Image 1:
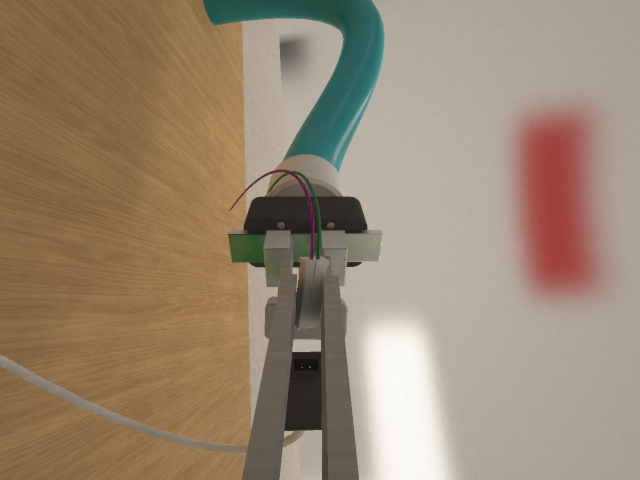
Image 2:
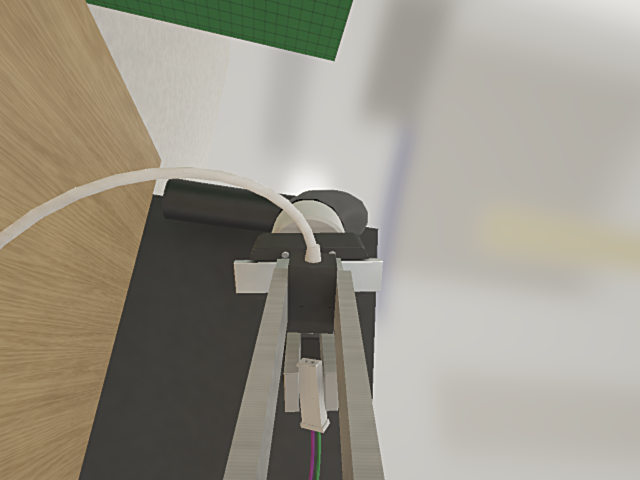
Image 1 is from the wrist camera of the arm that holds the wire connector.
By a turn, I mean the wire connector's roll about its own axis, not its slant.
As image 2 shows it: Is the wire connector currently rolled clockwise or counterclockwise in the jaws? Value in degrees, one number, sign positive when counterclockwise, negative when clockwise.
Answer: -28
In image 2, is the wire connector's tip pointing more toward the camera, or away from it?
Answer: toward
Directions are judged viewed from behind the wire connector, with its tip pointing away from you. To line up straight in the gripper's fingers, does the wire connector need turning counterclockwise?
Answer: no
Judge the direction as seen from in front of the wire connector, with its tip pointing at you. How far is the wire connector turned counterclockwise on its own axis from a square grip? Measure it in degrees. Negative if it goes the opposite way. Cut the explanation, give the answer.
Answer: -28
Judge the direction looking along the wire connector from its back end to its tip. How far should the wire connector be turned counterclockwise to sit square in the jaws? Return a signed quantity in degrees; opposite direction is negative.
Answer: -28
